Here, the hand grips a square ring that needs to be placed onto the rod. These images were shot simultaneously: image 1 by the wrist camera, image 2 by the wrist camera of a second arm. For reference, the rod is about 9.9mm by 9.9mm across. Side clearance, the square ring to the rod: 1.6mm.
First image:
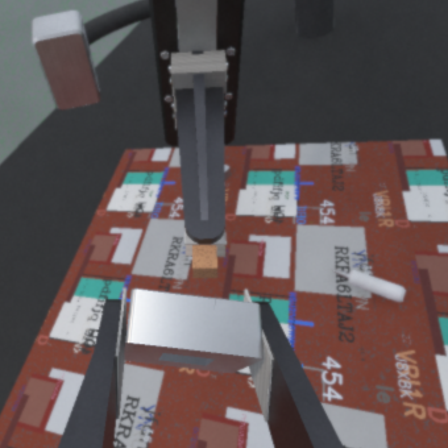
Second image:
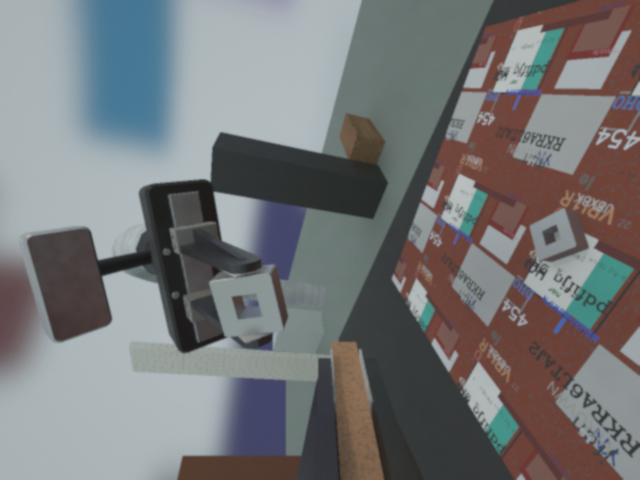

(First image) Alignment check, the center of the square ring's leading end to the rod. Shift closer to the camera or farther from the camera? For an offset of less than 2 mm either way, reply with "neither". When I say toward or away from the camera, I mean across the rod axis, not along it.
Farther
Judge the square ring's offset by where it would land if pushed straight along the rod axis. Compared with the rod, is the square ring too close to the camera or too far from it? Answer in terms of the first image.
Too close
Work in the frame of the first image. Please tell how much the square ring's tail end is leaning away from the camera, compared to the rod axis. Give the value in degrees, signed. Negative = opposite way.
5.4
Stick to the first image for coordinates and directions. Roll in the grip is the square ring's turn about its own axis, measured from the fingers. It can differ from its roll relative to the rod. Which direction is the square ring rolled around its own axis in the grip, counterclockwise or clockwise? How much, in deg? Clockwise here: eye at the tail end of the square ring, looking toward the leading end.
Clockwise, 3.8 degrees
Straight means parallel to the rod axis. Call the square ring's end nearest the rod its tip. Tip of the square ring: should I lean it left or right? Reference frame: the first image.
Left.
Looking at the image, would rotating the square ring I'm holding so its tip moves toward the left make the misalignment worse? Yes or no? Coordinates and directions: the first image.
No
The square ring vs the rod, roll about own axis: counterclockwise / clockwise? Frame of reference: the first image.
Clockwise
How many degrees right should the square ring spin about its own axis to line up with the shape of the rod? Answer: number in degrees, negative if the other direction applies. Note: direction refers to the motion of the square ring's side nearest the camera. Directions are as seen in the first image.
-10.2
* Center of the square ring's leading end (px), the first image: x=187, y=310
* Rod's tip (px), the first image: x=205, y=273
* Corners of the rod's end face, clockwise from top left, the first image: x=192, y=267, x=217, y=267, x=217, y=278, x=193, y=277
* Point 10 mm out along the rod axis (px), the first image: x=206, y=297
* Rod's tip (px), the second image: x=343, y=352
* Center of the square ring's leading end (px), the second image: x=246, y=306
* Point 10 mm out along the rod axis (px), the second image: x=341, y=339
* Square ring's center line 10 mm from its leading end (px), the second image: x=252, y=297
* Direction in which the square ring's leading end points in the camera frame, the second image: [-0.09, 0.28, -0.95]
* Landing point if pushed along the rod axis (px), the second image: x=229, y=339
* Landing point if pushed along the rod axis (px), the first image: x=186, y=213
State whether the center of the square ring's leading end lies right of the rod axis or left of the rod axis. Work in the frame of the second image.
Left
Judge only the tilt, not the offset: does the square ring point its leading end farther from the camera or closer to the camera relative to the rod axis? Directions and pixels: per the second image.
Farther
